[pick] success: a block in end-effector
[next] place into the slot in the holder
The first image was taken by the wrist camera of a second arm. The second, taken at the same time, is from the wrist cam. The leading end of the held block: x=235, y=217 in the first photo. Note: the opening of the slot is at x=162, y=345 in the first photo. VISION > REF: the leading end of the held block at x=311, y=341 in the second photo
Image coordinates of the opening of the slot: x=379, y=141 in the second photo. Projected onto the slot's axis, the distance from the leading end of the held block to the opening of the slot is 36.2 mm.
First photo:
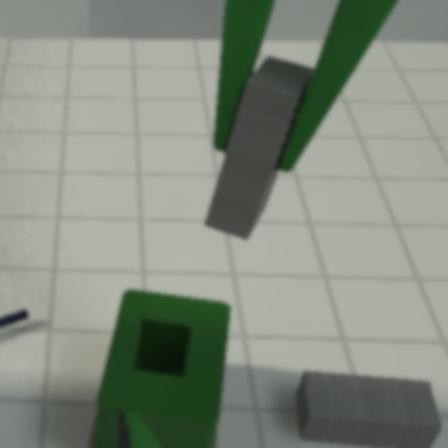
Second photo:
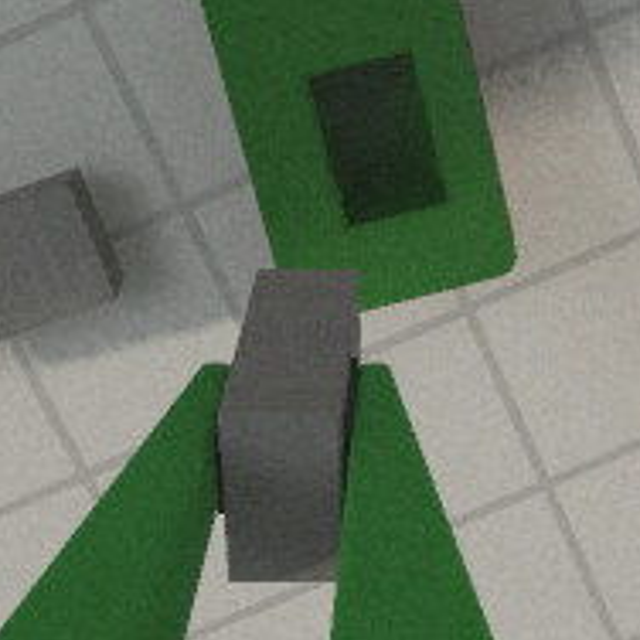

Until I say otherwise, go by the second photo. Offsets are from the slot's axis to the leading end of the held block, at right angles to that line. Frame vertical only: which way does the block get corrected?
Toward the top

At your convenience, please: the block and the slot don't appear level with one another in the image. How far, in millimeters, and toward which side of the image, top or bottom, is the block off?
Toward the bottom, 16 mm

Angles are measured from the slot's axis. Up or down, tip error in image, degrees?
Up 6°

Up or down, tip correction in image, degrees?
Down 6°

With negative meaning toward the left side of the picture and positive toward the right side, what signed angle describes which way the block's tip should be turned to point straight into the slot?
-5°

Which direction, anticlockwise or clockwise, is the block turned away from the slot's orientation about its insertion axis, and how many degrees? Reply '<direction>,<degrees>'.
clockwise,13

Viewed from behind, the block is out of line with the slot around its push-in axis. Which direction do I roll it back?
Counterclockwise
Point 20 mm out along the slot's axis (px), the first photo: x=170, y=290
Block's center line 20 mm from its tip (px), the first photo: x=259, y=145
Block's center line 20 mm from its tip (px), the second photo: x=297, y=419
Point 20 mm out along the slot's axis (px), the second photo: x=387, y=175
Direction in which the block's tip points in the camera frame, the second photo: [0.00, -0.41, 0.91]
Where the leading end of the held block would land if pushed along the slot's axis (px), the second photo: x=307, y=257
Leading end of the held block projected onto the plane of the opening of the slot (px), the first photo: x=213, y=321
